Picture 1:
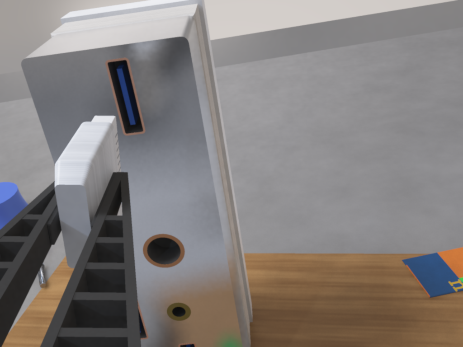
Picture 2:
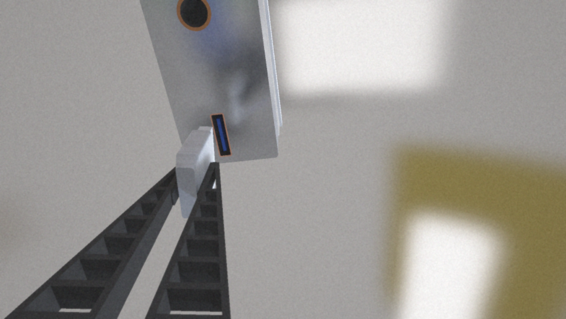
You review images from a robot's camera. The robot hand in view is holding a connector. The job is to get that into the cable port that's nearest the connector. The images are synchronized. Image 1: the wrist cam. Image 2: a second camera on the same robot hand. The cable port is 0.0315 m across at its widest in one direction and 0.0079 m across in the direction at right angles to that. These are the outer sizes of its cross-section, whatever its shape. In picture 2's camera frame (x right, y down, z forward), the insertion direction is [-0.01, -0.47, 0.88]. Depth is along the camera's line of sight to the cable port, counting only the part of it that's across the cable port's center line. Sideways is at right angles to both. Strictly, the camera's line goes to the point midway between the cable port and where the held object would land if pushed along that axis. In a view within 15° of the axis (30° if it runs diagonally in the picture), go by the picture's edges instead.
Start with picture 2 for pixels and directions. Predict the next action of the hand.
Turn the connector 9° counterclockwise, as seen from its rear end. Move the connector 3.7 mm right and 6.3 mm away from the camera. Then slide it straight in.
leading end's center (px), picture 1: [109, 156]
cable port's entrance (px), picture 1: [126, 98]
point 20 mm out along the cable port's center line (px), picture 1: [116, 116]
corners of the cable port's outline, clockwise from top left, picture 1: [107, 62], [126, 59], [143, 131], [125, 133]
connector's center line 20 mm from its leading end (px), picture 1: [96, 184]
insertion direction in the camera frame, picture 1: [-0.01, -0.47, 0.88]
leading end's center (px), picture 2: [208, 151]
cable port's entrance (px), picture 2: [221, 135]
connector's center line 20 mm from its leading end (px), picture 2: [200, 167]
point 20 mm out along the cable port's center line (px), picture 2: [216, 147]
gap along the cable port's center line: 39.9 mm
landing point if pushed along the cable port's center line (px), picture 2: [219, 125]
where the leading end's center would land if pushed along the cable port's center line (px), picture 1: [129, 114]
